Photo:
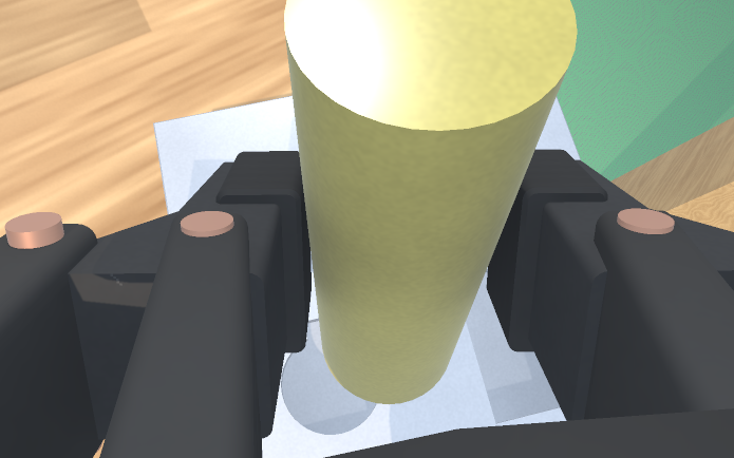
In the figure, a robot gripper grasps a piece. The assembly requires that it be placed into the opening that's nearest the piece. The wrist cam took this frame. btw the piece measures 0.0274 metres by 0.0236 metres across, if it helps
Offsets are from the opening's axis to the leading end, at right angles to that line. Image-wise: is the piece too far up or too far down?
Too far up

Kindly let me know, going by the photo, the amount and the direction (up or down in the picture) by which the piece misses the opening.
Up, 4.1 mm

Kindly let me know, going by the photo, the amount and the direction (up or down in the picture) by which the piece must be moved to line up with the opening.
Down, 4.1 mm

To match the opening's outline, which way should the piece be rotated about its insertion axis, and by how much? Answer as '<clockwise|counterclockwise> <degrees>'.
counterclockwise 13

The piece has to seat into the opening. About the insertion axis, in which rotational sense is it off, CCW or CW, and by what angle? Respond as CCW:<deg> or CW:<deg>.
CW:13

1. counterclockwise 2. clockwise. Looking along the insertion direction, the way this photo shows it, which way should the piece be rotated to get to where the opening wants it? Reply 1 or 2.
1

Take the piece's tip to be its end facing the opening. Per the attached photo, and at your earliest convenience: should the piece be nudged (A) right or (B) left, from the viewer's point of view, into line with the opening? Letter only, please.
B

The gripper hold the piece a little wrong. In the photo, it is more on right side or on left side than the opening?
Right side

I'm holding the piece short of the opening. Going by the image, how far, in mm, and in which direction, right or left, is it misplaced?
10.0 mm, right

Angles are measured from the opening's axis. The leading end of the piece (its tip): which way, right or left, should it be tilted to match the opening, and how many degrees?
Left, 2°

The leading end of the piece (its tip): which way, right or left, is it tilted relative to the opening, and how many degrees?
Right, 2°

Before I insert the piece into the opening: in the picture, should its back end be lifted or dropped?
Dropped
